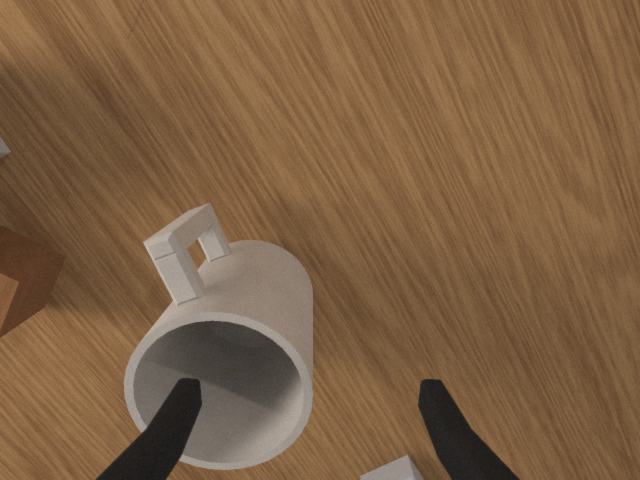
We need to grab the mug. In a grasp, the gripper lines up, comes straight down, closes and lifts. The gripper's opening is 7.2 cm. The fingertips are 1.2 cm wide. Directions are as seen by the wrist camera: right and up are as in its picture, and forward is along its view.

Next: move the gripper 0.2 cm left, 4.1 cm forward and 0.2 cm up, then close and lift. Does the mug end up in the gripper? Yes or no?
Yes
